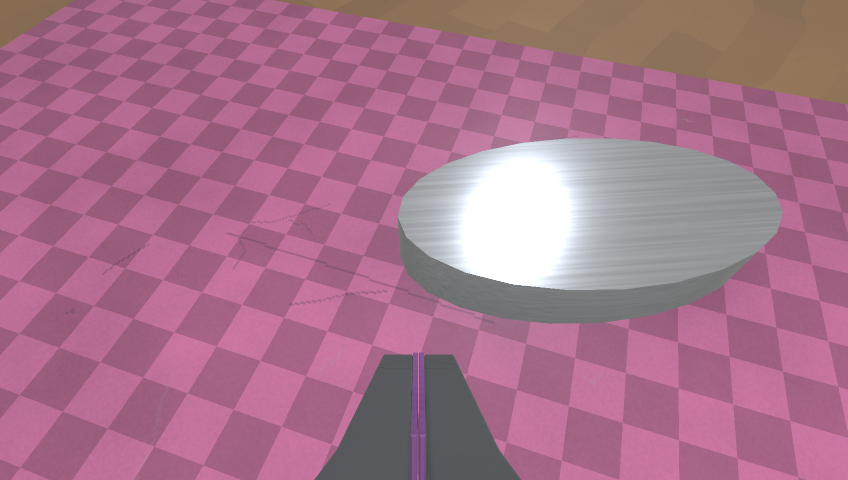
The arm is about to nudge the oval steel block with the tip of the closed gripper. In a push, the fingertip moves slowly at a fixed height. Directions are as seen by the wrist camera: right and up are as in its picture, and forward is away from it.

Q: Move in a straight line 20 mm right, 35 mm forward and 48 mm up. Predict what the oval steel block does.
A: It slides, and turns clockwise by about 35° (seen from above).
